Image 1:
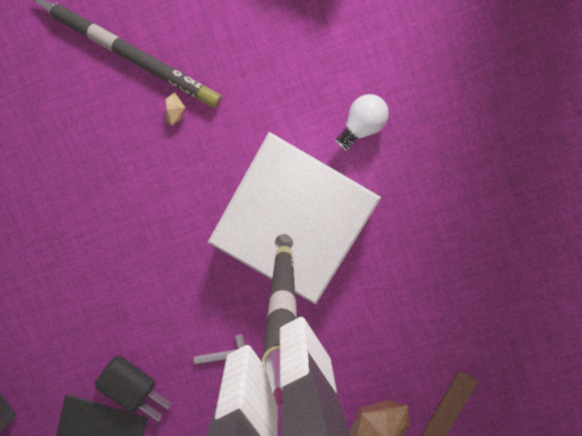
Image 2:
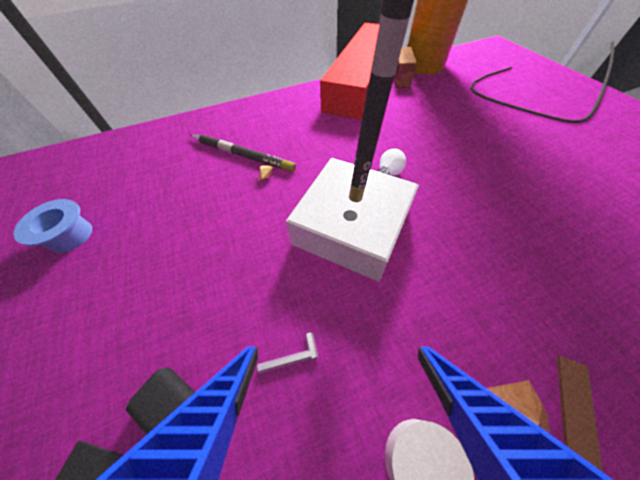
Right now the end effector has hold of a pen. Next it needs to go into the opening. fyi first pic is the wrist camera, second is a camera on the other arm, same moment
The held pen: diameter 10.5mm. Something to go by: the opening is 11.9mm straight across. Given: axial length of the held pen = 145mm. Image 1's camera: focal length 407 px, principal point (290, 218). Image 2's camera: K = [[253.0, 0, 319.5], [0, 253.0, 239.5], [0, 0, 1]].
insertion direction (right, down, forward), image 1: [0.05, -0.14, 0.99]
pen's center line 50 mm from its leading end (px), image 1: (283, 280)
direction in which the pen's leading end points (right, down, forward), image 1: [-0.01, -0.15, 0.99]
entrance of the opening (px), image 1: (283, 242)
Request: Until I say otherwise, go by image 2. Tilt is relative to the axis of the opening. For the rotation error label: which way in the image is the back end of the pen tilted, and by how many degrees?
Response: Right, 4°
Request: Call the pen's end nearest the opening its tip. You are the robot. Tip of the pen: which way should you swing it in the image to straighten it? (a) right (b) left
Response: a
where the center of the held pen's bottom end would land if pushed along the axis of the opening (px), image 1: (286, 246)
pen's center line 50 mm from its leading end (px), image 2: (369, 133)
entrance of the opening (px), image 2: (350, 215)
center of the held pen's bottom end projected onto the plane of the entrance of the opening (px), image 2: (352, 217)
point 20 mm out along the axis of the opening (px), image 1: (281, 249)
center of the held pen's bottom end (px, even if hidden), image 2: (355, 198)
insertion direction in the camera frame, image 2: [0.03, 0.55, 0.84]
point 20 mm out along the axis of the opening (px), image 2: (352, 197)
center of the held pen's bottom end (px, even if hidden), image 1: (284, 254)
